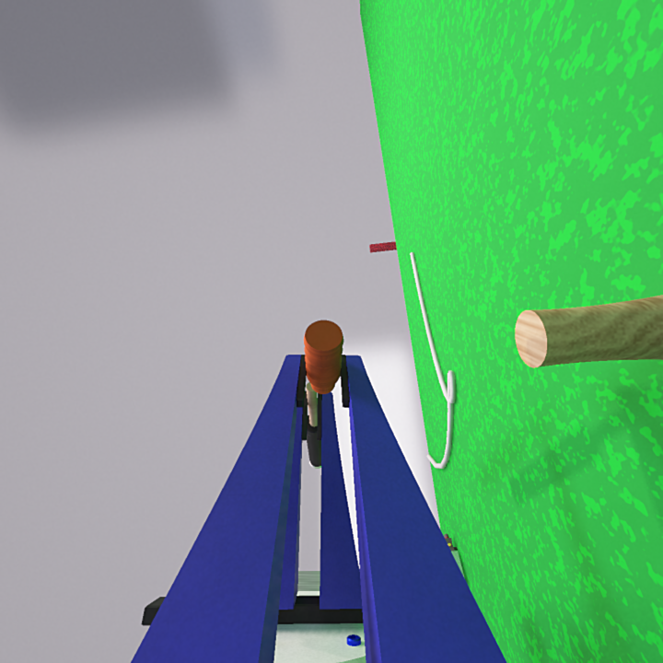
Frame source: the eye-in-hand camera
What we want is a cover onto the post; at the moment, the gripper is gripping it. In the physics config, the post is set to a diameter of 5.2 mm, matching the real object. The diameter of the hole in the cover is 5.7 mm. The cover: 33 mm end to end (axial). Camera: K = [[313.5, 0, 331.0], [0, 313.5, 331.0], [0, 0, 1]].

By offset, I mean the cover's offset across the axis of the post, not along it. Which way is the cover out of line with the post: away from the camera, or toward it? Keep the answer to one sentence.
It is out of line toward the camera.
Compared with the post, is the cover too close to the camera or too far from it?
Too close
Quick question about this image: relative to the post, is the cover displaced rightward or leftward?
It's displaced rightward.
